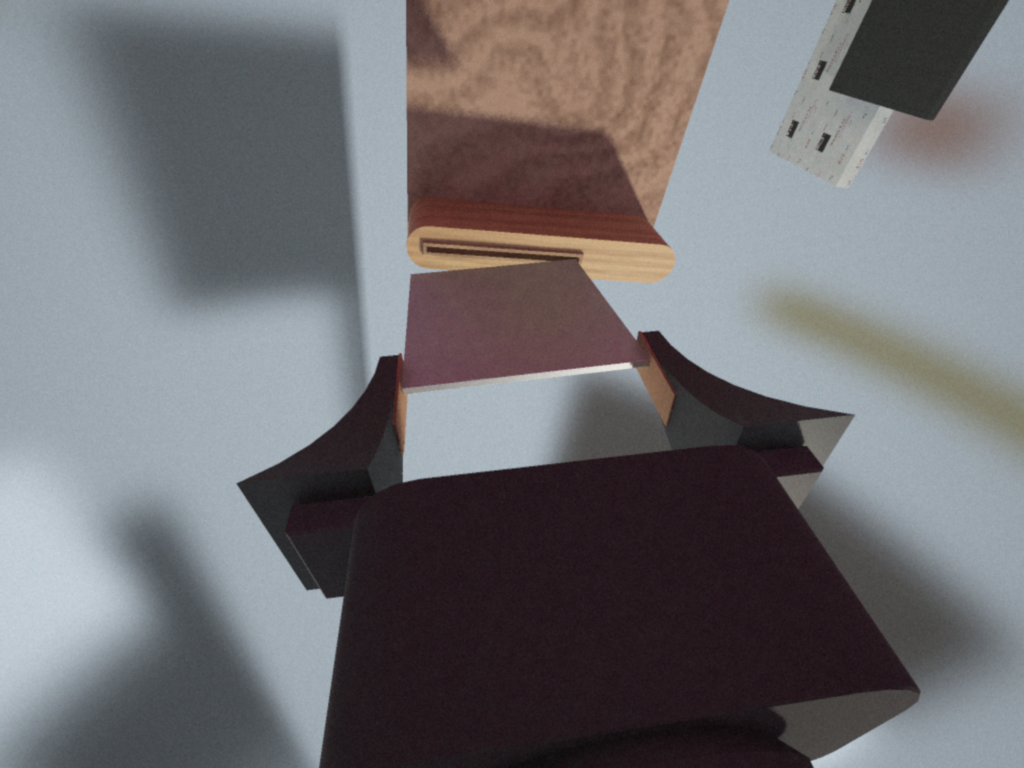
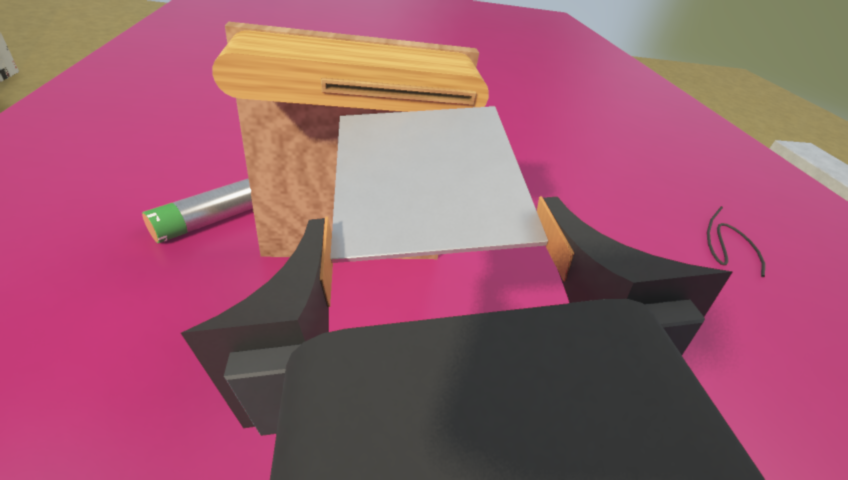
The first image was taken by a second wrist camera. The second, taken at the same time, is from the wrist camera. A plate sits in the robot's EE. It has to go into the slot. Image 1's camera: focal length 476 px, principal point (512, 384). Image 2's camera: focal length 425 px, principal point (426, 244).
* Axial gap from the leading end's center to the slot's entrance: 16.0 mm
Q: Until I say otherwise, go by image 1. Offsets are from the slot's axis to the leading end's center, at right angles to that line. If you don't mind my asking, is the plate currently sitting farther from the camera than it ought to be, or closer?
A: closer
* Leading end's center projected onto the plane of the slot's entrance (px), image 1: (490, 250)
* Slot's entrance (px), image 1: (505, 254)
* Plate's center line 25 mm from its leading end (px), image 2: (424, 150)
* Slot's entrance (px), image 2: (400, 92)
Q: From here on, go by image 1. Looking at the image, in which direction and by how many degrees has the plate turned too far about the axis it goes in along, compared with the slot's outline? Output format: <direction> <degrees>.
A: counterclockwise 9
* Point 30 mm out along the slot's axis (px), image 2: (407, 123)
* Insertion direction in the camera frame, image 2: [-0.12, -0.65, 0.75]
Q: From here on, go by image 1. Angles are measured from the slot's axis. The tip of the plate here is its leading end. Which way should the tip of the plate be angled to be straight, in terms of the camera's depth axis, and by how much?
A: Toward the camera, 6°
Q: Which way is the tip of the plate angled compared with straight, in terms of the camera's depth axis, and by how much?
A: Away from the camera, 6°
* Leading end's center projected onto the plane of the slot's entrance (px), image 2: (414, 97)
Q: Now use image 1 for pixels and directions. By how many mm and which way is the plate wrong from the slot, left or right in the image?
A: 5.2 mm left
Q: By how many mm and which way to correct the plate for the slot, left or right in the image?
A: 5.2 mm right
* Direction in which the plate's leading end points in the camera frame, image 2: [-0.10, -0.74, 0.67]
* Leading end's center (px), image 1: (494, 268)
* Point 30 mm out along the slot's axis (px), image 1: (514, 292)
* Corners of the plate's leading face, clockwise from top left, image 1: (412, 273), (574, 258), (573, 264), (413, 279)
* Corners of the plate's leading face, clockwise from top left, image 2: (341, 115), (493, 106), (492, 110), (342, 120)
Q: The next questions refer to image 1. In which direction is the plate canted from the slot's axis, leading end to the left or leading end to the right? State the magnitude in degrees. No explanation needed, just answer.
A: 3 degrees left
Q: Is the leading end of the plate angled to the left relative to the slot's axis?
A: Yes
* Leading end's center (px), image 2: (418, 113)
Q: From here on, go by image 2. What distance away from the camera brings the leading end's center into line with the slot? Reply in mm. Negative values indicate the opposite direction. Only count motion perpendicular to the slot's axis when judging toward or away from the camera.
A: -3.5
